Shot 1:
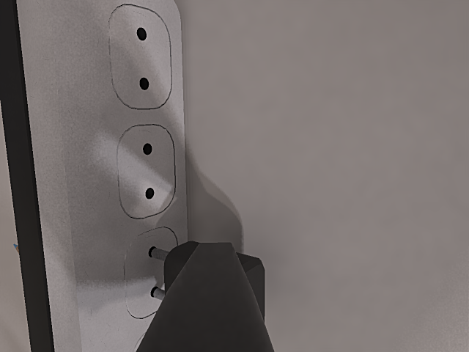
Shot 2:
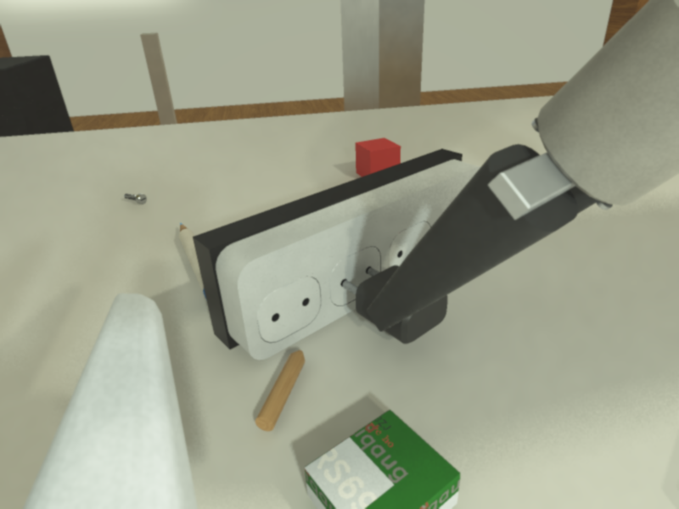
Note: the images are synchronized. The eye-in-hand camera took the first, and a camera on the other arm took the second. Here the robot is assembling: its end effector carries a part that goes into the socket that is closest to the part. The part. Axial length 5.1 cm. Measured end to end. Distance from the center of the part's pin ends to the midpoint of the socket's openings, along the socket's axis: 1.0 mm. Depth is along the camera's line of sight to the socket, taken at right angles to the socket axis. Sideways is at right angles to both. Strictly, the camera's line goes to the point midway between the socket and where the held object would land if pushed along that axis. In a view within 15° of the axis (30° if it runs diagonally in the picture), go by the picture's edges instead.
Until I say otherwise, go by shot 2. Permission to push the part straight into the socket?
Yes. It's lined up and straight, so slide it straight in.

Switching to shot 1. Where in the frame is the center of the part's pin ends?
(155, 272)

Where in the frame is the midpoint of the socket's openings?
(153, 272)

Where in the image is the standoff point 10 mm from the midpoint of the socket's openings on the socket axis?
(169, 277)

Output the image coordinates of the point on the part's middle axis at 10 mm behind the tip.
(171, 278)

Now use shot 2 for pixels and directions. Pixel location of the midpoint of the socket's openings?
(356, 276)

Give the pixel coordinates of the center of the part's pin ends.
(357, 277)

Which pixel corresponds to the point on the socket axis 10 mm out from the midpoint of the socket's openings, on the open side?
(368, 283)

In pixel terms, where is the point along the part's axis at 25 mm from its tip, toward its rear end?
(389, 295)

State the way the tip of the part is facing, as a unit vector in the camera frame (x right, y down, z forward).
[-0.65, -0.36, 0.67]

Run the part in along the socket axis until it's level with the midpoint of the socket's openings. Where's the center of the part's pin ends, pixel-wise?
(356, 276)

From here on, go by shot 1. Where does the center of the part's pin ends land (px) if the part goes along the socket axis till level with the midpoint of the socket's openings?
(153, 272)
